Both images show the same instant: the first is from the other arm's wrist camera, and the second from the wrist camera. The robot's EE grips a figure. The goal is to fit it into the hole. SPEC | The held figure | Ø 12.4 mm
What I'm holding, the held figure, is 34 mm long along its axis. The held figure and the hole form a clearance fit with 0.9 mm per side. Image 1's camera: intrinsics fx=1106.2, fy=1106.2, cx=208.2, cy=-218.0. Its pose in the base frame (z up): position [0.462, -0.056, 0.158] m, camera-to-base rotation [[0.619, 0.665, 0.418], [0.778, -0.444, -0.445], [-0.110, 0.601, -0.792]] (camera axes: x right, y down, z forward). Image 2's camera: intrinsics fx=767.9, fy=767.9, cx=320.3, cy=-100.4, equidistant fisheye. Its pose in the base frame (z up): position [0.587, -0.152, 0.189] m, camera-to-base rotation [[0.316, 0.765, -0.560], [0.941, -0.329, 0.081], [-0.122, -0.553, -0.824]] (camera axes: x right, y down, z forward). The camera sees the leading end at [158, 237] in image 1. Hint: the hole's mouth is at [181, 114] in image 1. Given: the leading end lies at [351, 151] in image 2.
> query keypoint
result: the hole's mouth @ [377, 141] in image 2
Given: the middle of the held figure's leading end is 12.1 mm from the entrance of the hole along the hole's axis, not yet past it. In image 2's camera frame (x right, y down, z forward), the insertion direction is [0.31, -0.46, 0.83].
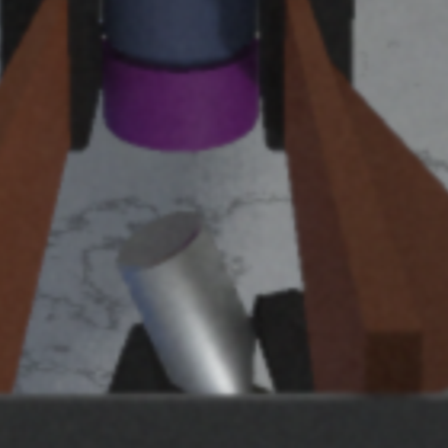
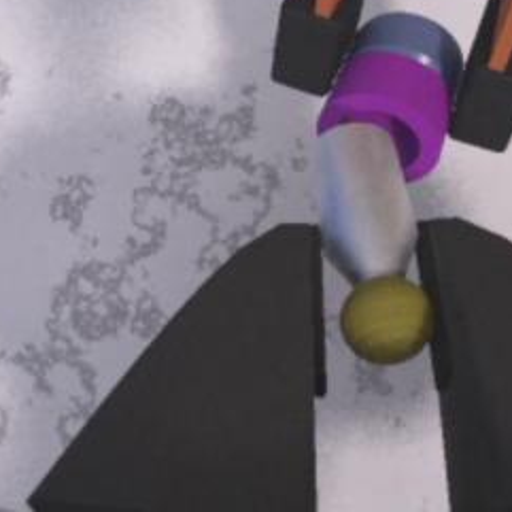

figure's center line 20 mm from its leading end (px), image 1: [222, 374]
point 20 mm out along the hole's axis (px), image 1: [181, 250]
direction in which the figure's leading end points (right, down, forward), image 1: [-0.41, -0.91, -0.06]
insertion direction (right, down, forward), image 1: [0.00, -0.99, -0.16]
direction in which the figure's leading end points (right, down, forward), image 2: [-0.12, -0.46, 0.88]
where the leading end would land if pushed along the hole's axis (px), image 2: [372, 96]
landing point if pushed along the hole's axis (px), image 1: [157, 149]
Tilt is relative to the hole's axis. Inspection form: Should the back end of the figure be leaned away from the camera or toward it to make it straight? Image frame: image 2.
The back end should be leaned 7° away from the camera.
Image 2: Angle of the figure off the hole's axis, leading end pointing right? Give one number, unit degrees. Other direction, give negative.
-24
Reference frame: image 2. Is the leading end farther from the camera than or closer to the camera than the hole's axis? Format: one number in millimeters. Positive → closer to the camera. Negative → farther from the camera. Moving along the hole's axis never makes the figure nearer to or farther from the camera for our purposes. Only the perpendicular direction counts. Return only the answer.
9.6
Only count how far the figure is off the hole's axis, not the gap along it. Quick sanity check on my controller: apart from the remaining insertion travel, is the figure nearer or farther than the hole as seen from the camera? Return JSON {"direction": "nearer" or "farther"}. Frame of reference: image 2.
{"direction": "nearer"}
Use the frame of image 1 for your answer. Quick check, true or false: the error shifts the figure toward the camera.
True
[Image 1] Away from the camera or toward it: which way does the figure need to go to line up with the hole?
away
